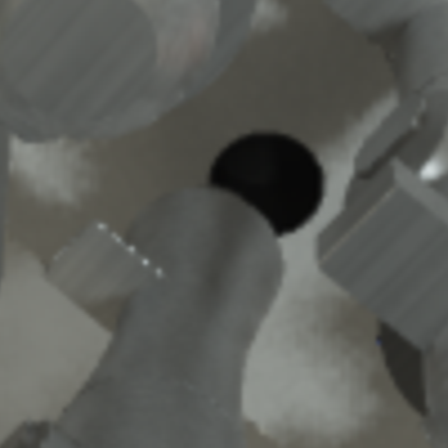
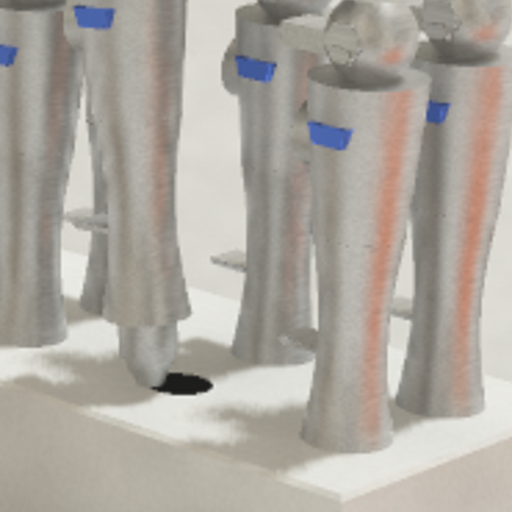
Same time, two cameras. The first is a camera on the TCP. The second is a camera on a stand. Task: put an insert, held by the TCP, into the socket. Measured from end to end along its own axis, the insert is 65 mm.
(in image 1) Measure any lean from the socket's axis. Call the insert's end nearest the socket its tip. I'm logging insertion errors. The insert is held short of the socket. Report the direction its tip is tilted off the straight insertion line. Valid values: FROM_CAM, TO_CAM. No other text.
FROM_CAM
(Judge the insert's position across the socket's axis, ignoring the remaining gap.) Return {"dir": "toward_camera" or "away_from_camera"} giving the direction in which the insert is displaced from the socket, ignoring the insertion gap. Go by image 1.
{"dir": "away_from_camera"}
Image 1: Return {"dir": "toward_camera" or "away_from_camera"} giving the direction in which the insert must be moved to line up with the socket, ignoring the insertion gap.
{"dir": "toward_camera"}
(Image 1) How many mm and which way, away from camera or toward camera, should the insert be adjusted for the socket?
1.9 mm toward the camera.
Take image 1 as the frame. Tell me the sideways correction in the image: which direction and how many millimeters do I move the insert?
Right, 3.7 mm
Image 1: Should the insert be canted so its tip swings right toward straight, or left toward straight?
Left
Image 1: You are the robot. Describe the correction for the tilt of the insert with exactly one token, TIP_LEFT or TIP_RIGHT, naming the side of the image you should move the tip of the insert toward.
TIP_LEFT
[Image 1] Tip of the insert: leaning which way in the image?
Right
